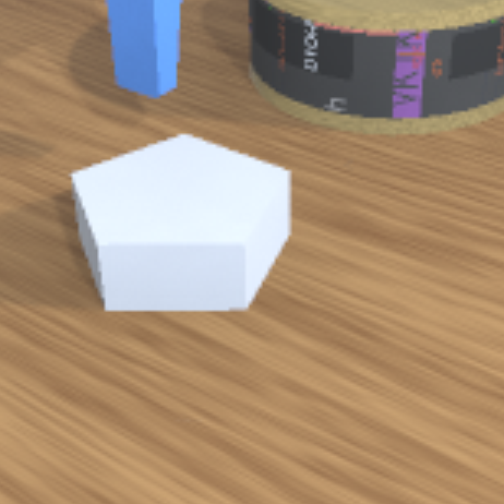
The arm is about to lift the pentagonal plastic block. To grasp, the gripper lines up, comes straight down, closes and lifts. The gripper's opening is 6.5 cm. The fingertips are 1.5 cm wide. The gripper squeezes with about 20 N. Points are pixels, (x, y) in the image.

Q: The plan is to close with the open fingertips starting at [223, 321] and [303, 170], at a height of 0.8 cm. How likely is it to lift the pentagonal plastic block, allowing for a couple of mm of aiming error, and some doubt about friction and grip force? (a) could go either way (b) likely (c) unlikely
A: b
